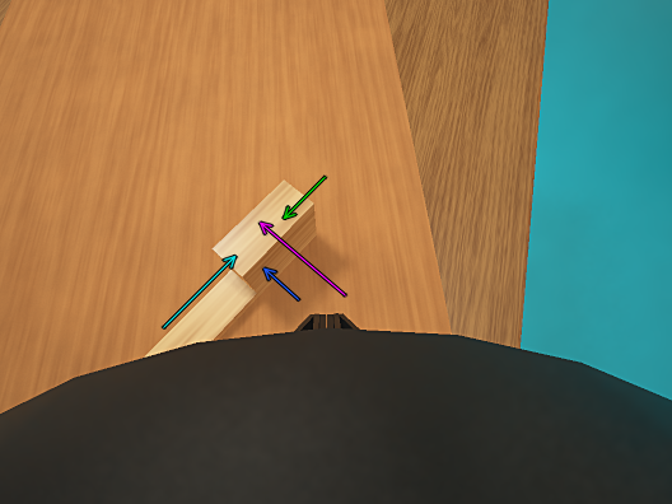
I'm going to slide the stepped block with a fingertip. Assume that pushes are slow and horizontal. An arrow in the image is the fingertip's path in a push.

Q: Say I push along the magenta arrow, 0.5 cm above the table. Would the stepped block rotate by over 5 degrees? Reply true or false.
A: true
